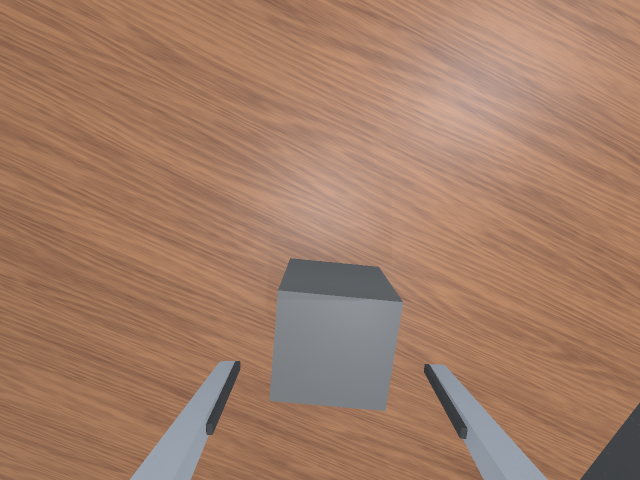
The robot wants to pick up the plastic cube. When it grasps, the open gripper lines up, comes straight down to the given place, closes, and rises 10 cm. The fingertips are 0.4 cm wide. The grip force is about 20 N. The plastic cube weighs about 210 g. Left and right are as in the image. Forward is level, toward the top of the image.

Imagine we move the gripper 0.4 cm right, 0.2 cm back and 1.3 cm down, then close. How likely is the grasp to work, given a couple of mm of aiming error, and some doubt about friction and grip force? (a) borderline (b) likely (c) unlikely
a

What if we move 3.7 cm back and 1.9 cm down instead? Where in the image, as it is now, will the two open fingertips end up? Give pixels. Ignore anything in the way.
(253, 403) and (407, 406)

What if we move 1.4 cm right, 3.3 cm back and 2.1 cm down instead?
(278, 395) and (431, 398)

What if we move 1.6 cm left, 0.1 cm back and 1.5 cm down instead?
(216, 348) and (381, 351)

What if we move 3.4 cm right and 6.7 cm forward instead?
(313, 221) and (514, 224)
